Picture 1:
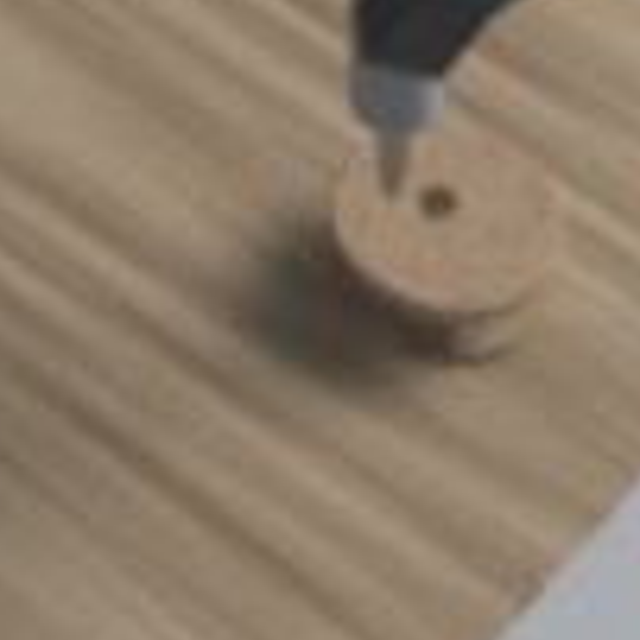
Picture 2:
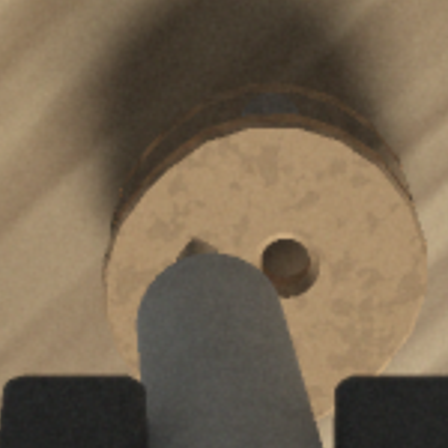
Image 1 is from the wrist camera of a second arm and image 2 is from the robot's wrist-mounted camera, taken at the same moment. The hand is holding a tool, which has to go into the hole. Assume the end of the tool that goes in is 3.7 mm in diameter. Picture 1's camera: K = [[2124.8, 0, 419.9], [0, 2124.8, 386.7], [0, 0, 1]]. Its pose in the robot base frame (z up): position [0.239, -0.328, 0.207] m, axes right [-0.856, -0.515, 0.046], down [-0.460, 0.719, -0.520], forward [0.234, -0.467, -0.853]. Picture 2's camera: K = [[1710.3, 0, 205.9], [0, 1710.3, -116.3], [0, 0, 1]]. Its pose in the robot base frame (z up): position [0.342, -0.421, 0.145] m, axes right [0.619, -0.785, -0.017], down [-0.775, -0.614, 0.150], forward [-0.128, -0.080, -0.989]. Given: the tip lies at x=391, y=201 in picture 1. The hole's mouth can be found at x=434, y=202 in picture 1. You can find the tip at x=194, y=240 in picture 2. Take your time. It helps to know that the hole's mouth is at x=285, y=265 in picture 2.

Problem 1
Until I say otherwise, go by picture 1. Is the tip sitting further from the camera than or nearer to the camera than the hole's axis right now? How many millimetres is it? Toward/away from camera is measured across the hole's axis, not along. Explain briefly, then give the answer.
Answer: Picture 1: tip at x=391, y=201, hole at x=434, y=202
Picture 2: tip at x=194, y=240, hole at x=285, y=265
Let g be the gap along the axis, d the offset away from picture 1's camera, and s the offset to the right in picture 1
s ≈ -4.7 mm
In picture 1 it looks -0.3 mm out along the axis: 0.59 g + 0.8 d + 0.01 s = -0.3
In picture 2 it looks -6.6 mm across the axis (right is positive): 0.96 d - 0.26 s = -6.6
Solving: g = 10.6 mm, d = -8.1 mm
Answer: nearer, 8.1 mm
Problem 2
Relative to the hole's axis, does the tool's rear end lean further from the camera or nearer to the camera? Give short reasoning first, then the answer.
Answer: Tip at x=391, y=201
10 mm back along its center line: x=394, y=137
If it were straight, that would be at x=395, y=143
The difference has a component of 6.7 px further from the camera
At about 7.66 px/mm, that's 6.7 / 7.66 = 0.9 mm
Its rear end leans asin(0.9 / 10) = 5° that way, so its tip points nearer to the camera
Answer: further
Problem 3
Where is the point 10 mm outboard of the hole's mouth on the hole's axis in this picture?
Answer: x=438, y=148
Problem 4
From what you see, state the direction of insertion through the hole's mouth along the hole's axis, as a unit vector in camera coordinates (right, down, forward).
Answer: [-0.05, 0.52, 0.85]
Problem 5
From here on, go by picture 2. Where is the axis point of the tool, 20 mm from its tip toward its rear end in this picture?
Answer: x=215, y=352
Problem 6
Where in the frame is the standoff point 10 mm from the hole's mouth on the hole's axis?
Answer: x=289, y=314
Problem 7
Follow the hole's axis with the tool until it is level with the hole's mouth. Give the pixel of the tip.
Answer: x=197, y=193
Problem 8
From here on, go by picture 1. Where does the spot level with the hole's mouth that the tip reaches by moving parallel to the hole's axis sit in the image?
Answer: x=388, y=257
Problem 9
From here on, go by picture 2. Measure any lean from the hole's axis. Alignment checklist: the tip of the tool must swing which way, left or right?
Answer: right
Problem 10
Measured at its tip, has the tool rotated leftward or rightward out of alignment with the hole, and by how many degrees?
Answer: Leftward, 5°
